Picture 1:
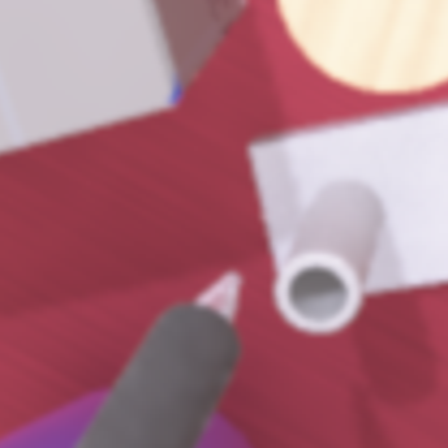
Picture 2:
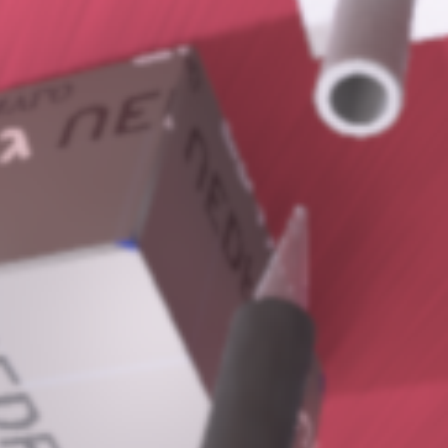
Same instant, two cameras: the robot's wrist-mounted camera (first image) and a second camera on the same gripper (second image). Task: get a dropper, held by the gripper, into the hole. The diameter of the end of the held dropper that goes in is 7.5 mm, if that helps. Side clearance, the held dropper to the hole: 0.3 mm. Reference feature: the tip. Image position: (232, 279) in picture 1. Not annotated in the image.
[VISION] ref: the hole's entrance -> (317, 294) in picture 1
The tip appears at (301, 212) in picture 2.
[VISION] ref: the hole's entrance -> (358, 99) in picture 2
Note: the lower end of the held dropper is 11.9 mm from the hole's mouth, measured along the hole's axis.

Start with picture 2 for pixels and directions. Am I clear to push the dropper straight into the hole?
No. Move the dropper 4.7 mm right and 10.2 mm towards the camera. Then push it straight in.
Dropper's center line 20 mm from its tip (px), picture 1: (200, 336)
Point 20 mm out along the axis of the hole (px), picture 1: (296, 353)
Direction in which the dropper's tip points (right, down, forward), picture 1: [0.28, -0.41, 0.87]
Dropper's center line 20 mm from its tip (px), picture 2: (278, 314)
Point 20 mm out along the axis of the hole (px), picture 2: (342, 193)
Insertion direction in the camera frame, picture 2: [0.18, -0.78, 0.60]
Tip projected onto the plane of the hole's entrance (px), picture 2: (312, 157)
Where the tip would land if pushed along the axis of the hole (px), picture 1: (248, 247)
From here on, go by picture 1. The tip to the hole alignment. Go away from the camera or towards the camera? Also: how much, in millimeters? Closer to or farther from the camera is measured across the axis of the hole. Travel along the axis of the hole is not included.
Away, 2.5 mm
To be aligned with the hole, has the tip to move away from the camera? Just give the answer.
Yes
